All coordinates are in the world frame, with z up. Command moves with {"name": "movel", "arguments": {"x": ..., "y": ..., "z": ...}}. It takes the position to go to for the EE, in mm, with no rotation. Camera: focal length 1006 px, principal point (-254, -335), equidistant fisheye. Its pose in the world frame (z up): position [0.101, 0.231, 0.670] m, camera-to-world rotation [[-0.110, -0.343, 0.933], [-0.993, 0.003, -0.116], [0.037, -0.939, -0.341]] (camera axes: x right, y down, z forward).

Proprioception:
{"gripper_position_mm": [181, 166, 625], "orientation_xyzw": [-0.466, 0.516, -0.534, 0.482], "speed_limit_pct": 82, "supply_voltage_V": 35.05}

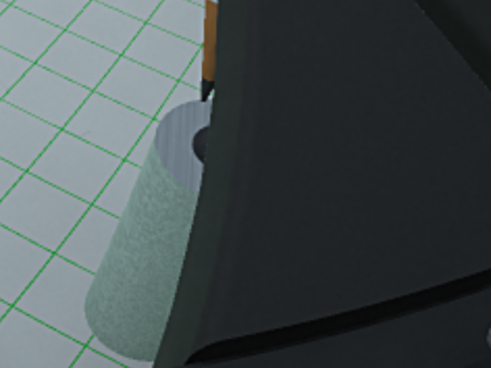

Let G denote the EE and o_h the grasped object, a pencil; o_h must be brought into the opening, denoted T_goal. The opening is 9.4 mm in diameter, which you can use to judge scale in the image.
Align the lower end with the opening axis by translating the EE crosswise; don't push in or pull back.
{"name": "movel", "arguments": {"x": 182, "y": 158, "z": 625}}

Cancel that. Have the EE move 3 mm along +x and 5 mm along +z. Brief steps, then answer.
Now at [181, 166, 625]
Move by [3, 0, 5]
x: 181 + 3 = 184
y: 166 + 0 = 166
z: 625 + 5 = 630
=> {"name": "movel", "arguments": {"x": 184, "y": 166, "z": 630}}
